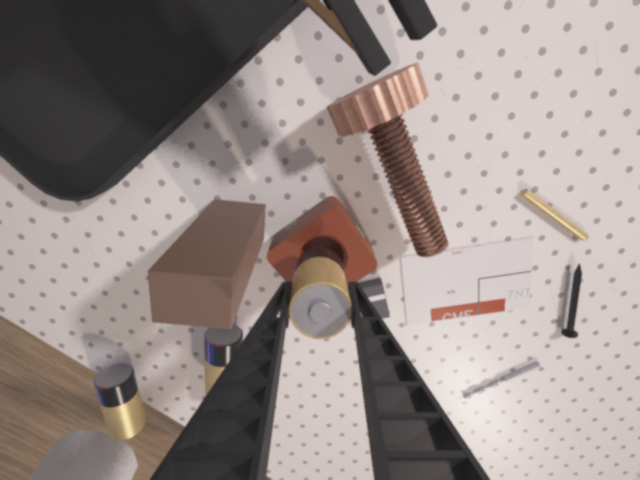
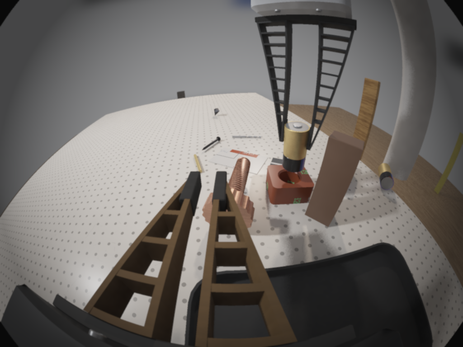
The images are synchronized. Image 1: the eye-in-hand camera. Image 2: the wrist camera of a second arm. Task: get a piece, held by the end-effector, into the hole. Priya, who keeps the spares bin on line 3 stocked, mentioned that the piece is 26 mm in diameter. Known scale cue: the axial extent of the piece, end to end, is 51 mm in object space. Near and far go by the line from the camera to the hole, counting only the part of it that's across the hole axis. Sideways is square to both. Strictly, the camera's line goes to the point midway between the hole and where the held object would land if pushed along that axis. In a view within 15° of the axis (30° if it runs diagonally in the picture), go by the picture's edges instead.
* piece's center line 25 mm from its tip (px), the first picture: [319, 287]
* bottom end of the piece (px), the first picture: [318, 269]
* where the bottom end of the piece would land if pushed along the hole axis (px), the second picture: [290, 176]
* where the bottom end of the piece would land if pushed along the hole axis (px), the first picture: [318, 256]
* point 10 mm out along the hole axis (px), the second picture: [291, 169]
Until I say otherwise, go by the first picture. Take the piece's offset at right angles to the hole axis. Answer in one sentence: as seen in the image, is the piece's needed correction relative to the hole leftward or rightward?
Its needed correction is rightward.
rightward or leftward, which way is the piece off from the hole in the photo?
leftward
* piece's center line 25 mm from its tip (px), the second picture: [295, 147]
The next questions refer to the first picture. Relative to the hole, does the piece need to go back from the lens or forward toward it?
Back from the lens, 1.2 mm.
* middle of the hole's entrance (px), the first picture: [321, 258]
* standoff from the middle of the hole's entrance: 16.5 mm
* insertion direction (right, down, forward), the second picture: [0.03, 0.81, 0.58]
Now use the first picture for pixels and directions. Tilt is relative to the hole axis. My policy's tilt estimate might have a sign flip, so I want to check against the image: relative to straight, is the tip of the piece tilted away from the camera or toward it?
The tip is tilted away from the camera.
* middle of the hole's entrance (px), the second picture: [289, 175]
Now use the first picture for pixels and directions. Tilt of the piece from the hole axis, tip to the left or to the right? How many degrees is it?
left, 1 deg
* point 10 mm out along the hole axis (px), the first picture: [321, 266]
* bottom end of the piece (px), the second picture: [293, 165]
